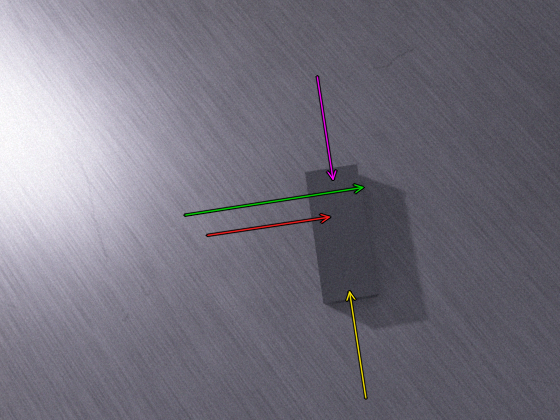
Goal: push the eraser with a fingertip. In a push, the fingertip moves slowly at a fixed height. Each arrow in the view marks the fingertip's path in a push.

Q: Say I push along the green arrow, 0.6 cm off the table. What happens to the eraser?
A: It slides, and turns clockwise by about 50° (seen from above).

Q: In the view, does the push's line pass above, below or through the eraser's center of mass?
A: Above it

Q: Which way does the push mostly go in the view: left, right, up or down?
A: right

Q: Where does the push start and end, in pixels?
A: From (185, 215) to (362, 187)
